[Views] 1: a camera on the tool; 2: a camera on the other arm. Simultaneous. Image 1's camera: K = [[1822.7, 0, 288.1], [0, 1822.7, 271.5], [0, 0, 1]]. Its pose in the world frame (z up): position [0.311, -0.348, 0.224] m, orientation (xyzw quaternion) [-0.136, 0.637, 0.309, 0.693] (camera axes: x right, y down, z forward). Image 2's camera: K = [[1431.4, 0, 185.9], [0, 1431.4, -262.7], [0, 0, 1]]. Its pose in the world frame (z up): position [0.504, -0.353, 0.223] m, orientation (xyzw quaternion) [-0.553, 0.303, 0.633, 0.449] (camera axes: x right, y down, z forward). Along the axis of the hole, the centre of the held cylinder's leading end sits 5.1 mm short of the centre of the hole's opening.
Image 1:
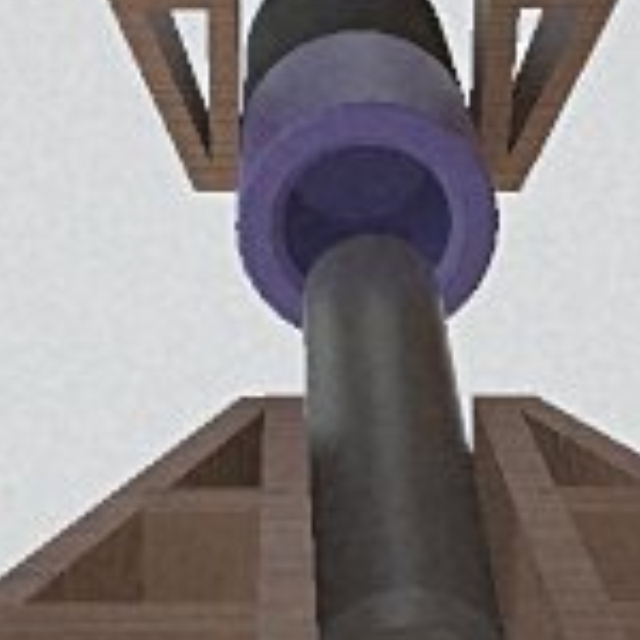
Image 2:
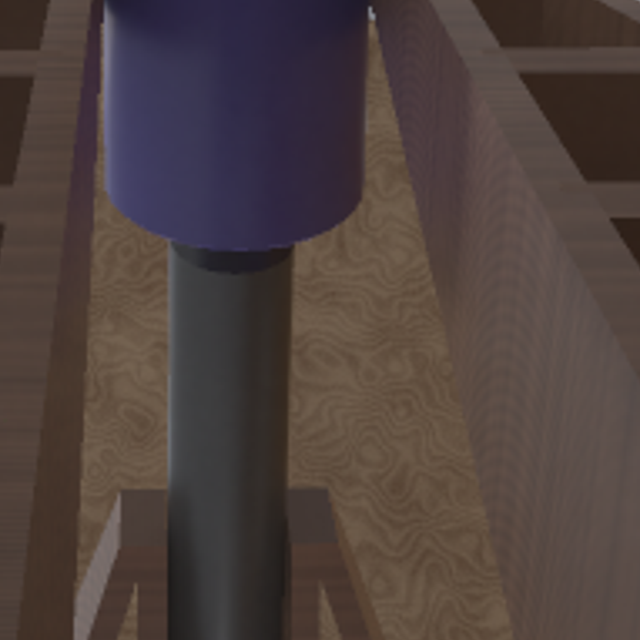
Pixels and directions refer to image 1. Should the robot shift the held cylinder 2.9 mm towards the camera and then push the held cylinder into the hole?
Yes. It's already straight, so go ahead.
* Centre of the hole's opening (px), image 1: (367, 229)
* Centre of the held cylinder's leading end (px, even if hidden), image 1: (371, 291)
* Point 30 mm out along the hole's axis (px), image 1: (389, 406)
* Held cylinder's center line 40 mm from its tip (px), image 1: (400, 591)
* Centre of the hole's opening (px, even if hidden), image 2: (234, 183)
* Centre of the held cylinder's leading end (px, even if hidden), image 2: (232, 224)
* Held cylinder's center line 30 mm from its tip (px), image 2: (225, 543)
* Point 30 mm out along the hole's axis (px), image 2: (230, 520)
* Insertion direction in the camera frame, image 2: [0.00, -0.98, -0.19]
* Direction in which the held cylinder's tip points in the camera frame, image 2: [0.01, -0.98, -0.20]
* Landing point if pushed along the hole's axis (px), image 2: (233, 165)
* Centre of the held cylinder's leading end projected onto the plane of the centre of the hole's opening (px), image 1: (368, 264)
